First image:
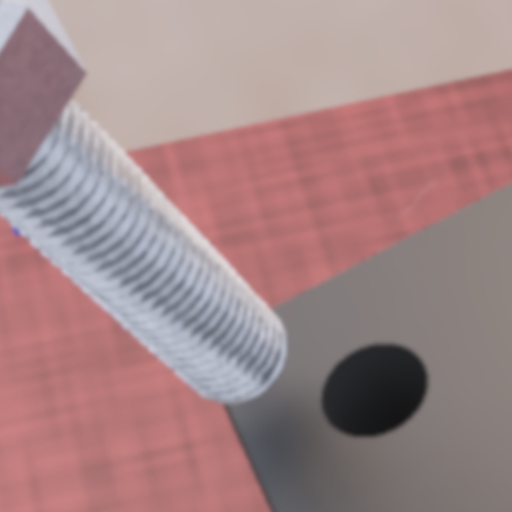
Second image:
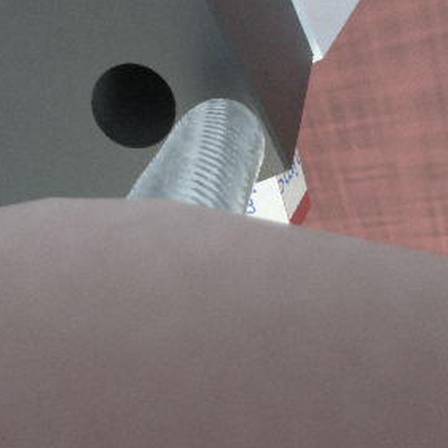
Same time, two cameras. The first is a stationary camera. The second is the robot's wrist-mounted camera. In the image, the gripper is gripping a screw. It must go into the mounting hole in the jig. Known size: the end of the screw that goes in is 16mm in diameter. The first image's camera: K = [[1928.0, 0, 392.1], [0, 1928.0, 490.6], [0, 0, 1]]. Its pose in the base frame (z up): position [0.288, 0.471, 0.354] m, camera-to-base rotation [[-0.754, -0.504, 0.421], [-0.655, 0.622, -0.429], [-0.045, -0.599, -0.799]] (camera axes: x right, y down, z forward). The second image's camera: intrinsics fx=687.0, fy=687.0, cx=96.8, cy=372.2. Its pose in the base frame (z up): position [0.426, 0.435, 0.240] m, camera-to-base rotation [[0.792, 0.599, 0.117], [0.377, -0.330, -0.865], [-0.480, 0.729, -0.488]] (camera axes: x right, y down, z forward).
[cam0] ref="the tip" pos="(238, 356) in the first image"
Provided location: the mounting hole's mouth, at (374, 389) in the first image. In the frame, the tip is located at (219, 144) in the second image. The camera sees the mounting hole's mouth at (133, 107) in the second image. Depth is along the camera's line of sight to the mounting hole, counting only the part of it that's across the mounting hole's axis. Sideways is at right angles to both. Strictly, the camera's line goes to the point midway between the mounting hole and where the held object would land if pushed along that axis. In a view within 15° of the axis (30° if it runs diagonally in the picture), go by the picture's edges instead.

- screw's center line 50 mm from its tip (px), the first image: (81, 201)
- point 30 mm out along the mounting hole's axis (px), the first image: (309, 268)
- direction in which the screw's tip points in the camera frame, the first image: [0.31, 0.32, 0.90]
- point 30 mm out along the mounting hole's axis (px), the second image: (86, 191)
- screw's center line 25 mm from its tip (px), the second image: (195, 194)
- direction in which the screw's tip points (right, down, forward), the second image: [0.28, -0.55, 0.79]
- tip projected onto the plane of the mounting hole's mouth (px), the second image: (228, 118)
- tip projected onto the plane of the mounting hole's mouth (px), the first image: (261, 392)
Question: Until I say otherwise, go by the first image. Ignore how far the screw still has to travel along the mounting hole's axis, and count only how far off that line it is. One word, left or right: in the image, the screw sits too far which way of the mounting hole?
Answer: left
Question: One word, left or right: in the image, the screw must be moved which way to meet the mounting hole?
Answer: right
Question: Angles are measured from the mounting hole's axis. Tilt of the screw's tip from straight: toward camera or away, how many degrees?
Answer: Away, 9°
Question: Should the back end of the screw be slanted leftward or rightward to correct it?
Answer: It should be slanted rightward.
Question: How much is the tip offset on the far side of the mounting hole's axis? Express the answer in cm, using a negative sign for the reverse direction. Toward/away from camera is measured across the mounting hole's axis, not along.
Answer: 1.04
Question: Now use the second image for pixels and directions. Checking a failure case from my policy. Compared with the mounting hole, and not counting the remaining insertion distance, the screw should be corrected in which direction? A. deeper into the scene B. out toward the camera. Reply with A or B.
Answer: A
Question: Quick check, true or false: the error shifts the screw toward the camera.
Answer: True
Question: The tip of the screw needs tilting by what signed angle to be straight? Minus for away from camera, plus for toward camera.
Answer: +11°
